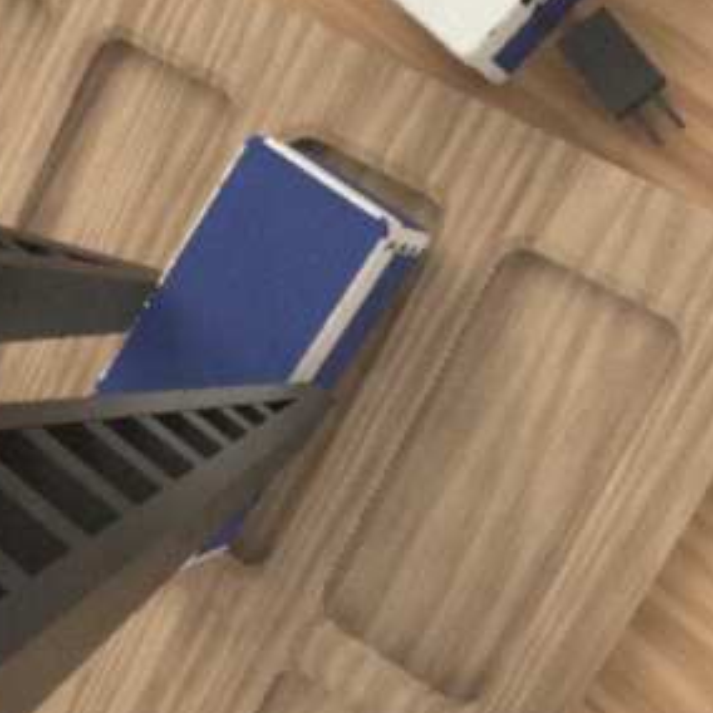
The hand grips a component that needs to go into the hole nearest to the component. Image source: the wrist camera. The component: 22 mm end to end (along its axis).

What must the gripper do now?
Turn the component 6° anticlockwise, as seen from its rear end. Then guide it straight in.
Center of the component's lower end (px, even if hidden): [263, 355]
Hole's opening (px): [275, 352]
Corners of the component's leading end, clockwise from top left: [306, 153], [430, 236], [221, 551], [111, 462]
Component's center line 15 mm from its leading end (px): [224, 358]
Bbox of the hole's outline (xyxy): [114, 126, 453, 577]
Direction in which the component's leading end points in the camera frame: [0.39, 0.01, 0.92]
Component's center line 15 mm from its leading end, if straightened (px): [224, 358]
